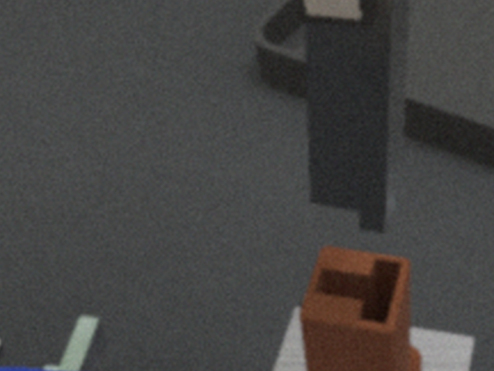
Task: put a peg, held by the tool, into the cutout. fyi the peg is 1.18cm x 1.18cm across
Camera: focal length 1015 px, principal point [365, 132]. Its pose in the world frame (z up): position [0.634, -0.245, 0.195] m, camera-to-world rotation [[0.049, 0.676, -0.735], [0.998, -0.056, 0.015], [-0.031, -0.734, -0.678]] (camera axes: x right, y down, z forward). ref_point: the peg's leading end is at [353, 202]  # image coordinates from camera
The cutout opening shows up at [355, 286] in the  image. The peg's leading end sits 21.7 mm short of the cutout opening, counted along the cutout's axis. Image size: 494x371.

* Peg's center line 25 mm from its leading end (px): [354, 54]
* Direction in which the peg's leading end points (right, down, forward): [-0.01, 0.80, 0.60]
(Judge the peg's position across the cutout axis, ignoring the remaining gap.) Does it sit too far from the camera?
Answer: No.
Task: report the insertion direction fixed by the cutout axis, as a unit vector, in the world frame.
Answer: [0.00, 0.00, -1.00]
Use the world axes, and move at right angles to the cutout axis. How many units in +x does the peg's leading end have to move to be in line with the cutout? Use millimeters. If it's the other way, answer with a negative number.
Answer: -2.2
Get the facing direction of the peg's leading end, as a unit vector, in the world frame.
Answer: [0.10, -0.05, -0.99]
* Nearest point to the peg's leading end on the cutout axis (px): [350, 191]
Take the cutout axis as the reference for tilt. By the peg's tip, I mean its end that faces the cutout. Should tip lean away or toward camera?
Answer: away
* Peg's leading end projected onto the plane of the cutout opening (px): [359, 297]
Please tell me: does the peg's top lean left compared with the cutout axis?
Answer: No
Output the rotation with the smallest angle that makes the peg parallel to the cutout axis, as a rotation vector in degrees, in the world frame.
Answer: [3, 6, 0]
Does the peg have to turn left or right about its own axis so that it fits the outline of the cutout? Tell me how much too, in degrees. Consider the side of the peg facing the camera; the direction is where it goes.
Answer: 0°
